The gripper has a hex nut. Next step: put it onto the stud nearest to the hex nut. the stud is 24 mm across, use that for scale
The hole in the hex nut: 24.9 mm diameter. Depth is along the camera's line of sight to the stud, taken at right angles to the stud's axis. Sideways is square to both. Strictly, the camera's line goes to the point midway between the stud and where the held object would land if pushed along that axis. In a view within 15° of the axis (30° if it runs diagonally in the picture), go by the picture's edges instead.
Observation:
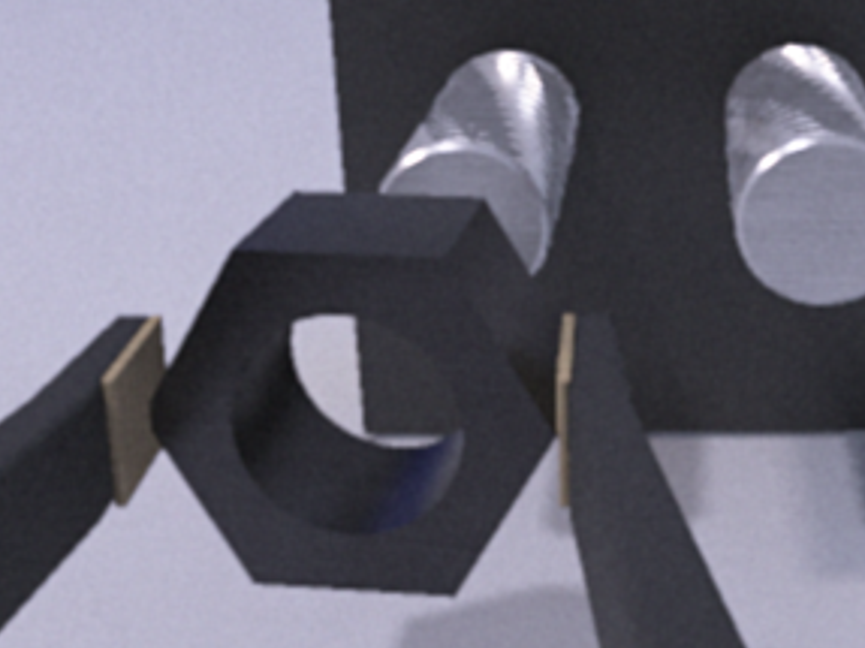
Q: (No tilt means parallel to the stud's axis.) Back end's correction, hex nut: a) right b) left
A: a
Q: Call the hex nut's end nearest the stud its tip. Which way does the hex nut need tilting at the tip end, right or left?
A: Left
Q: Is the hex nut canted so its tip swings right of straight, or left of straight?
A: Right
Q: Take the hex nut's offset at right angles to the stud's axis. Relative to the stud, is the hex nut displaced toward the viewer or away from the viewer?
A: Away from the viewer
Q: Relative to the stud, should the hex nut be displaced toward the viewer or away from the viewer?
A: Toward the viewer
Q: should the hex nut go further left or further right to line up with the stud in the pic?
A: further right
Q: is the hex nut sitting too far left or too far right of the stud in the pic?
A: too far left
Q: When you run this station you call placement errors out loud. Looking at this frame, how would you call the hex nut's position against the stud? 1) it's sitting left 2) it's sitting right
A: 1
